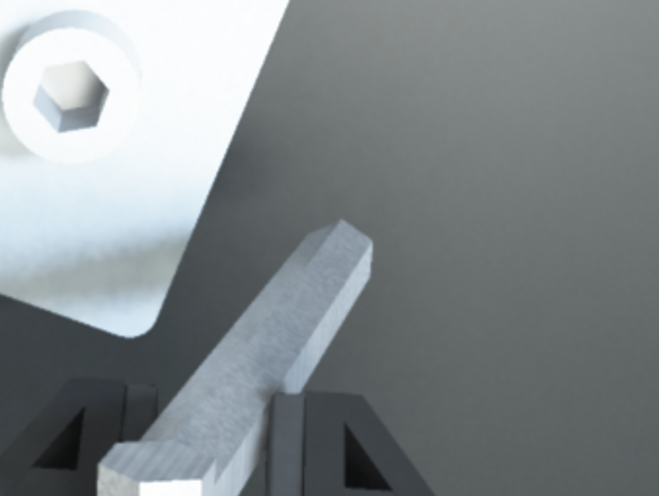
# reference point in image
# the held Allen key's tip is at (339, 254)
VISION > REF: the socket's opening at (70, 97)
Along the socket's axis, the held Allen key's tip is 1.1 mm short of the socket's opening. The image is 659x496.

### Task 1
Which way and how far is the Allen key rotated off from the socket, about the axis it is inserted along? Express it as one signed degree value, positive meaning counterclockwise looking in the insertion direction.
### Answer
+19°
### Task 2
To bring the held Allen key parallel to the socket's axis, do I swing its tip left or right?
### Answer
Left
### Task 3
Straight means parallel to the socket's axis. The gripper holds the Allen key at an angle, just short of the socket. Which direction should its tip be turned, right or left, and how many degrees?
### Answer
Left, 15 degrees
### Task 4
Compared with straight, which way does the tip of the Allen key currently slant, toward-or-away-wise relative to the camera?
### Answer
Away from the camera
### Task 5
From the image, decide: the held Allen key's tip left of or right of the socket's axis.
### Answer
Right
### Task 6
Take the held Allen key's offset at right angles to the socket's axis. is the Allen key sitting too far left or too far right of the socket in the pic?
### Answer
too far right
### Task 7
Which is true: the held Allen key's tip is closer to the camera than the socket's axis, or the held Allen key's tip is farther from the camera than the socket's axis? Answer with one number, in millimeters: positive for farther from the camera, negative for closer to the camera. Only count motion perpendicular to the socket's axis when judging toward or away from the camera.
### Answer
19.5
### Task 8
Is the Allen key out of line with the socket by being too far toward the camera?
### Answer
No
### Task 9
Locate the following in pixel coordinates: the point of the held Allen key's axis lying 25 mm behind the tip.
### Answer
(293, 319)
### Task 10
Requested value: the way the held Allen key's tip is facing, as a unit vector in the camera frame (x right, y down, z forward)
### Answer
[0.34, -0.31, 0.89]
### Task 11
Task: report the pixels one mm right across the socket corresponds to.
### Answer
9.6
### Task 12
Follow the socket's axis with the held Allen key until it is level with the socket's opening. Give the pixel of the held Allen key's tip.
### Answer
(338, 250)
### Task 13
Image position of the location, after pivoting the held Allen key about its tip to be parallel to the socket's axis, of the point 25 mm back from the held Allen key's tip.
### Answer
(367, 349)
